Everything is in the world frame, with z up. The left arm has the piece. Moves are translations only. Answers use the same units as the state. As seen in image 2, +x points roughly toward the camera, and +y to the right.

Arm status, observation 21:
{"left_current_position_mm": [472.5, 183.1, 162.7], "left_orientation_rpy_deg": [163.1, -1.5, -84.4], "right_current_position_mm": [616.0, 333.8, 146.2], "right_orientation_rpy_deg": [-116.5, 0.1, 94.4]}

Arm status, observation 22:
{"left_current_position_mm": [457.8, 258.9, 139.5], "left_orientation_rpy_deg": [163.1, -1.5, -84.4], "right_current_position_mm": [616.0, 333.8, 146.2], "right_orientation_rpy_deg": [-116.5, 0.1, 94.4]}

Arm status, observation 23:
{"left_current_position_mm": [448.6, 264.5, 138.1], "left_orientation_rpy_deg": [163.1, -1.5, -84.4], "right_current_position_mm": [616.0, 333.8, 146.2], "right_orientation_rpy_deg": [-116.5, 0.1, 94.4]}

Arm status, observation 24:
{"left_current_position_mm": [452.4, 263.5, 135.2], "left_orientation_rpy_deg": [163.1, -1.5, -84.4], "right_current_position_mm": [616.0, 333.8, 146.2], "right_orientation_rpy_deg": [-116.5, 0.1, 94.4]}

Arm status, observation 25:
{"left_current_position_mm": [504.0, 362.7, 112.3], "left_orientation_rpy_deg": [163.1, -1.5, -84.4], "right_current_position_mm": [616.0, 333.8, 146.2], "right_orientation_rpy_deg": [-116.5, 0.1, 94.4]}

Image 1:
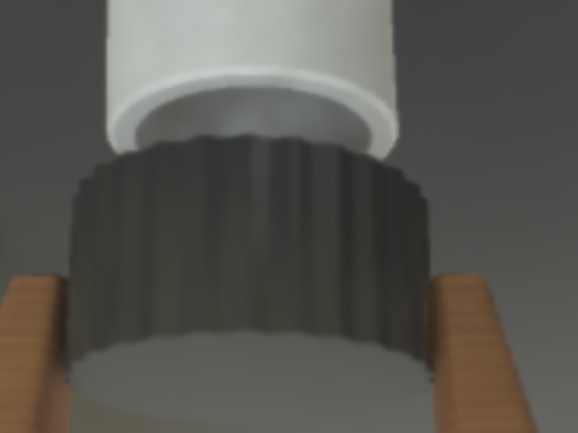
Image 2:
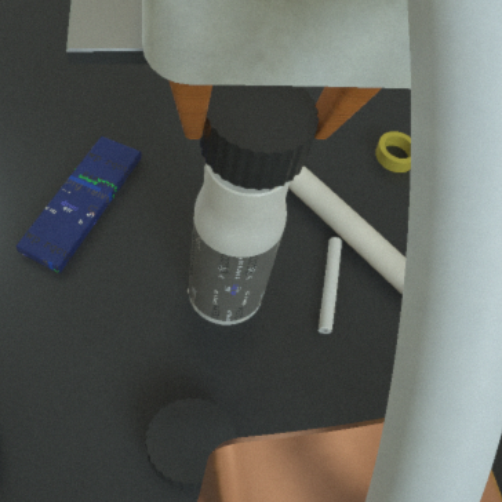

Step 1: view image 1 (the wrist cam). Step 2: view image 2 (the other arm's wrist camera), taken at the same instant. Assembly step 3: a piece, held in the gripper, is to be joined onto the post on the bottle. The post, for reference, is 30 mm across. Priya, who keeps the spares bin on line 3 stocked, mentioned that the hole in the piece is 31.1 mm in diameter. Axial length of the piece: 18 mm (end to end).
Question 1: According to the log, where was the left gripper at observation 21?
[472.5, 183.1, 162.7]

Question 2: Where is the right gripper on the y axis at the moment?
333.8 mm

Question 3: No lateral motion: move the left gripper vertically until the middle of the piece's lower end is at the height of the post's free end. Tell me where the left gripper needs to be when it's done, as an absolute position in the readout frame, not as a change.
[504.0, 362.7, 103.8]

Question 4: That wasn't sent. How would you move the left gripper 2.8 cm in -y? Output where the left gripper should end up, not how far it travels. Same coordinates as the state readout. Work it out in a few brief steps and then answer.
Now at [504.0, 362.7, 112.3]
Move by [0.0, -28.0, 0.0]
x: 504.0 + 0.0 = 504.0
y: 362.7 - 28.0 = 334.7
z: 112.3 + 0.0 = 112.3
Answer: [504.0, 334.7, 112.3]

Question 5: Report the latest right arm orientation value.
[-116.5, 0.1, 94.4]
